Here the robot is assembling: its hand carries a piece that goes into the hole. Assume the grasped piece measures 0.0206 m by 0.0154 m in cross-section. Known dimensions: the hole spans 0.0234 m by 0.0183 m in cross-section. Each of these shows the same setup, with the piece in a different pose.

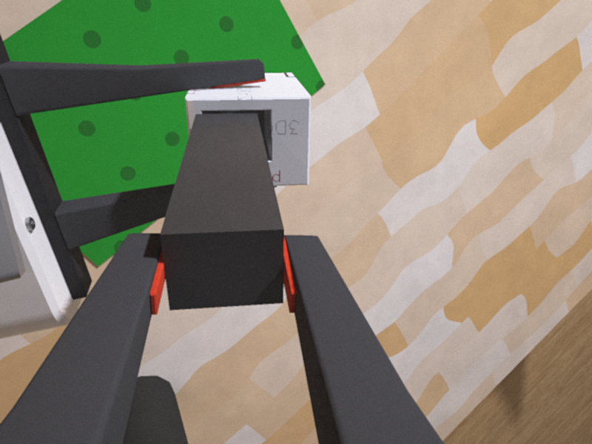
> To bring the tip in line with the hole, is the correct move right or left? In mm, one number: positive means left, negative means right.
-3.4
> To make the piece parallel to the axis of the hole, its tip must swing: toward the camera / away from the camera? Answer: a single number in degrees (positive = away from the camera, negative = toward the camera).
0
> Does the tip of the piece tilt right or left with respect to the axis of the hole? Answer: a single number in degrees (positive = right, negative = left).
0
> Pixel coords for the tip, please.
(227, 135)
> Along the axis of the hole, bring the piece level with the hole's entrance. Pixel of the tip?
(227, 135)
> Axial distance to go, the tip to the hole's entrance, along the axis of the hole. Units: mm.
1.2 mm

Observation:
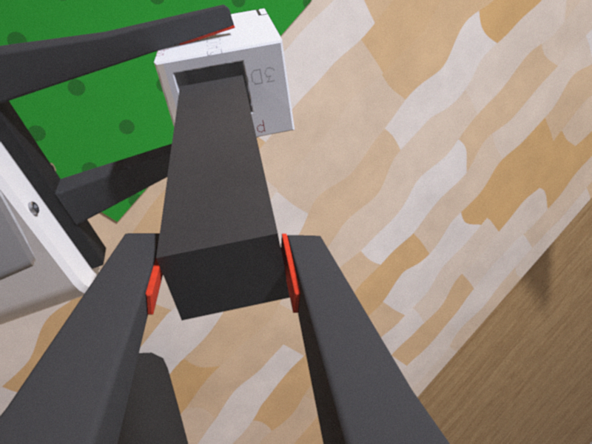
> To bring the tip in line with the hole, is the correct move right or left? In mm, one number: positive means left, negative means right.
+0.5
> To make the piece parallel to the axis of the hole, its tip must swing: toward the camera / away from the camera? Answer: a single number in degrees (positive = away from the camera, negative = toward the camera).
0
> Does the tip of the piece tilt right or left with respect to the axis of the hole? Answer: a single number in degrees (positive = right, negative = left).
0
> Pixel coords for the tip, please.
(216, 103)
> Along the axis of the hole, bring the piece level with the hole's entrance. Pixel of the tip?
(216, 95)
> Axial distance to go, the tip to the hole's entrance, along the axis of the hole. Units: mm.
7.6 mm

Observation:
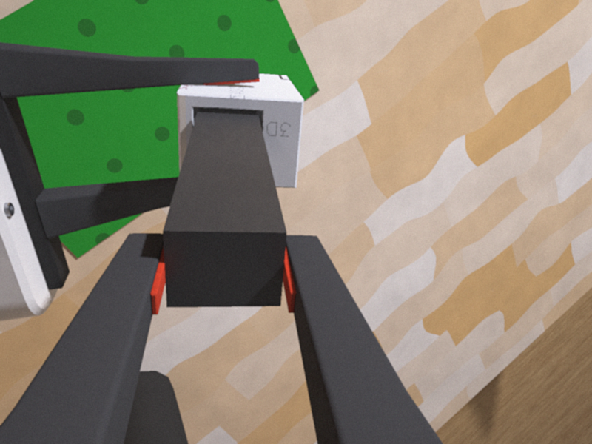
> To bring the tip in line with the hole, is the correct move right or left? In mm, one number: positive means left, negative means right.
0.0
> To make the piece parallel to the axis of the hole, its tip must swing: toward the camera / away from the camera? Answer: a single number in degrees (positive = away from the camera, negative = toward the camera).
0
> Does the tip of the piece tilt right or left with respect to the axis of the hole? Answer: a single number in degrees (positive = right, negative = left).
0
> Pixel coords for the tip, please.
(227, 135)
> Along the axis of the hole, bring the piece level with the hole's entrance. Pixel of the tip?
(227, 135)
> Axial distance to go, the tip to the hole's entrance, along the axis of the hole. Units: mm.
0.7 mm

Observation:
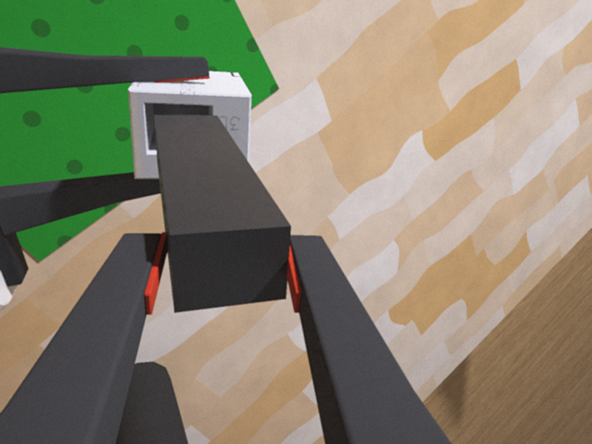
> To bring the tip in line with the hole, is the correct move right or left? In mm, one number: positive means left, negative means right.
+2.8
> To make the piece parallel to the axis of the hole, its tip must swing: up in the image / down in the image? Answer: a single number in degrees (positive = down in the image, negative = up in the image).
0
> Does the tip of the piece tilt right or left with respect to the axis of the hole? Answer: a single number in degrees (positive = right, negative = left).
-6
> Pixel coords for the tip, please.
(187, 137)
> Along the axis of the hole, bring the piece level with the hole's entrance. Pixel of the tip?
(187, 128)
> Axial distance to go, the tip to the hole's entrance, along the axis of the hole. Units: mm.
Can't tell exactly when looking along the axis: roughly 0 to 16 mm. A side view would settle it.

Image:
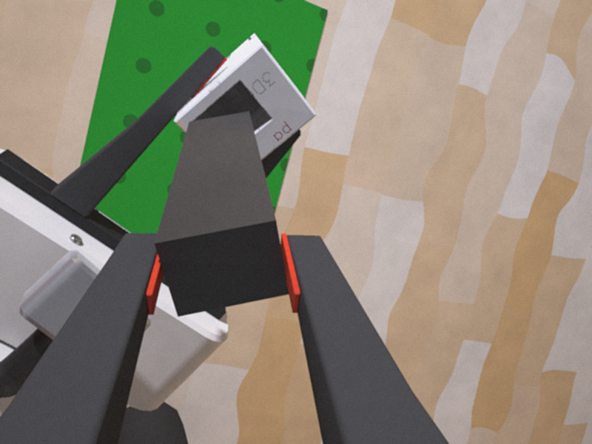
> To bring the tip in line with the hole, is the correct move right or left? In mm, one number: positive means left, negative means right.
-3.2
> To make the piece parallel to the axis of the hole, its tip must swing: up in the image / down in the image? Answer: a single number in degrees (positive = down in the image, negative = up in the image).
-1
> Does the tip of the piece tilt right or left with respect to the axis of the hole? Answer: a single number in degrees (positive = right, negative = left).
-1
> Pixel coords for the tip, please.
(224, 138)
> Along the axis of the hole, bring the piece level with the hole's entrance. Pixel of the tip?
(224, 127)
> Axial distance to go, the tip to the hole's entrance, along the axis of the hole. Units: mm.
Can't tell exactly when looking along the axis: roughly 0 to 18 mm. A side view would settle it.

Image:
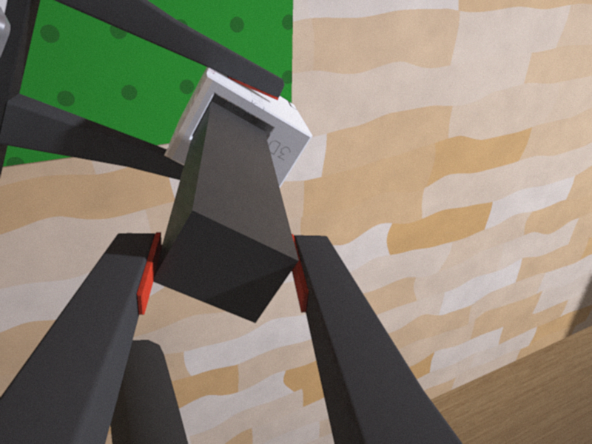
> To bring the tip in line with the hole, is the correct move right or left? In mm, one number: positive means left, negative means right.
-1.4
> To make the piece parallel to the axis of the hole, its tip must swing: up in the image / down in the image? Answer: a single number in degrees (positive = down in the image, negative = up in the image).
0
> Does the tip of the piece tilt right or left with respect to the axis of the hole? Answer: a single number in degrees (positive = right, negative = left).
0
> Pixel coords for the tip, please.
(228, 136)
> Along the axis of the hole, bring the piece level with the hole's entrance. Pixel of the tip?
(228, 133)
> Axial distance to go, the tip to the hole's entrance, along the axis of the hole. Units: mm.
Can't tell exactly when looking along the axis: roughly 0 to 7 mm. A side view would settle it.

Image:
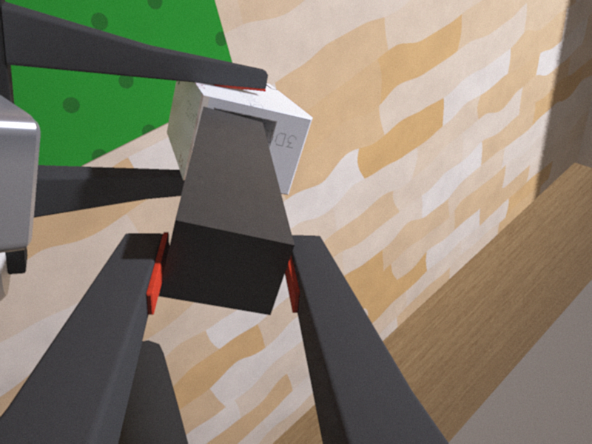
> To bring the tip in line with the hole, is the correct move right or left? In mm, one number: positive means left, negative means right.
-5.4
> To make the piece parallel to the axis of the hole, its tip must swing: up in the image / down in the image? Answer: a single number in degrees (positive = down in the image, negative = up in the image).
-4
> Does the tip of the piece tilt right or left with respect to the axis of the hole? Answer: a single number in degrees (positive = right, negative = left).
+12
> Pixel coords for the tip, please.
(228, 136)
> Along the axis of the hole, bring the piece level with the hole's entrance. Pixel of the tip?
(224, 130)
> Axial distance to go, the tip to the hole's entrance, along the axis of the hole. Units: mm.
5.9 mm

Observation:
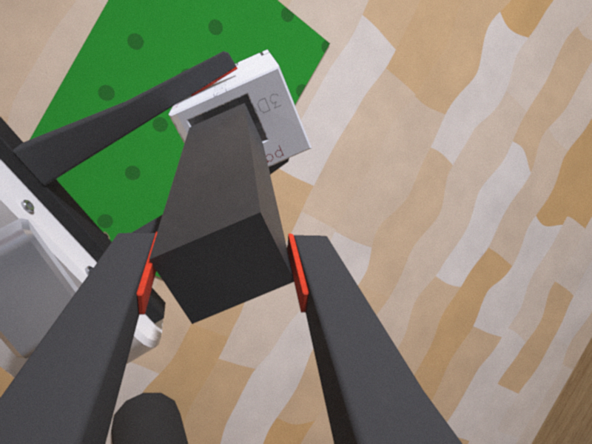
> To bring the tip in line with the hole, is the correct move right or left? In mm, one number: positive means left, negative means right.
-0.5
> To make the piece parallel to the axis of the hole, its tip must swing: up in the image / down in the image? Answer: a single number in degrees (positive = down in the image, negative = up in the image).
0
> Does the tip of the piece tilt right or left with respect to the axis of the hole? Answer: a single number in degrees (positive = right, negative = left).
0
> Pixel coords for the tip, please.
(226, 135)
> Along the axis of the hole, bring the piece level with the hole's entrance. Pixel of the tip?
(227, 128)
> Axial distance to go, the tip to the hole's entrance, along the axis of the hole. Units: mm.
Can't tell exactly when looking along the axis: roughly 0 to 12 mm. A side view would settle it.
